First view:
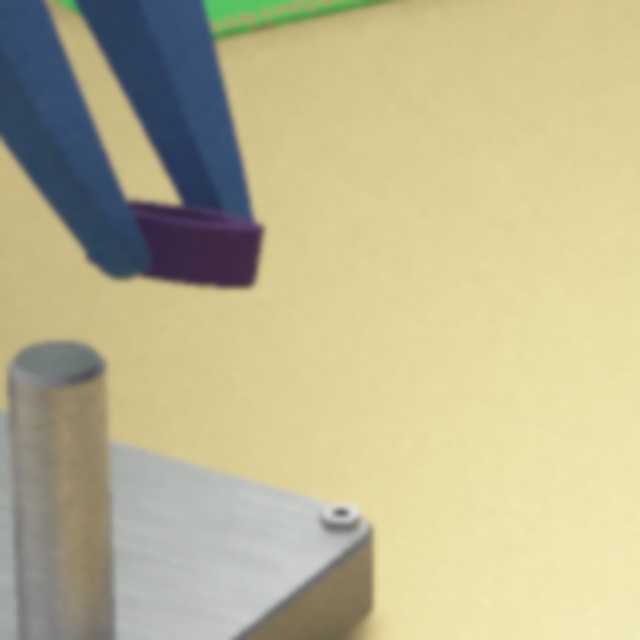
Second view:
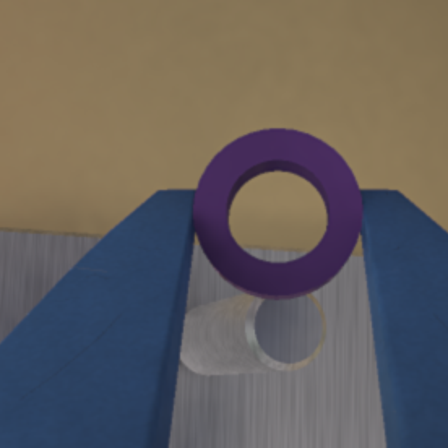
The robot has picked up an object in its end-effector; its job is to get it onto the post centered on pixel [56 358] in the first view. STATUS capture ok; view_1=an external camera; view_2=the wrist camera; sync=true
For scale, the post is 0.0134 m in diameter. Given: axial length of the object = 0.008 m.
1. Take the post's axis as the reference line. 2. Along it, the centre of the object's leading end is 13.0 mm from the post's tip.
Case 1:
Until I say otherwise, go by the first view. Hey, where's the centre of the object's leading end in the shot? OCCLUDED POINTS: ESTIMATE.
(170, 273)
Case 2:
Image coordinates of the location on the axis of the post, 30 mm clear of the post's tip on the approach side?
(48, 150)
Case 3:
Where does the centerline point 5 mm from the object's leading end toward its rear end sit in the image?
(176, 235)
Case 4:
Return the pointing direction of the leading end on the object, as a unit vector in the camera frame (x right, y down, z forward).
[-0.16, 0.99, 0.04]
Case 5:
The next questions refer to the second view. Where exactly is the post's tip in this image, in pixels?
(288, 326)
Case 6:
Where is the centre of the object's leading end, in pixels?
(278, 219)
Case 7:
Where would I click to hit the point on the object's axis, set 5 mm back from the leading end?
(278, 214)
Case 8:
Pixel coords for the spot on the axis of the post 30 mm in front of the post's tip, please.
(374, 311)
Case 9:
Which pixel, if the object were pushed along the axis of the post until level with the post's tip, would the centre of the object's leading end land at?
(248, 232)
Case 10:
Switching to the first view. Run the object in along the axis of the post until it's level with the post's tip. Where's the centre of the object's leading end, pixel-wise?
(172, 362)
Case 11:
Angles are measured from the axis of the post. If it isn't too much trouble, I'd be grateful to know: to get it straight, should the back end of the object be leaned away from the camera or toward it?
Toward
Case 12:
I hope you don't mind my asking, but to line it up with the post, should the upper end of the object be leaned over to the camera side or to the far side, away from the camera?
Camera side
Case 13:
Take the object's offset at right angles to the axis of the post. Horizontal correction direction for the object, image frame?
left
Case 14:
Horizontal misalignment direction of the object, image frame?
right
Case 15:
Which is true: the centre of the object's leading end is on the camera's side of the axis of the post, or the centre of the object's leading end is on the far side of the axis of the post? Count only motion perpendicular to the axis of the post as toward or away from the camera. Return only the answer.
camera's side
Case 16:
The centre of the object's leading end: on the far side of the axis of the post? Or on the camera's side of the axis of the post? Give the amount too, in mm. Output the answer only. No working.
3 mm to the camera's side
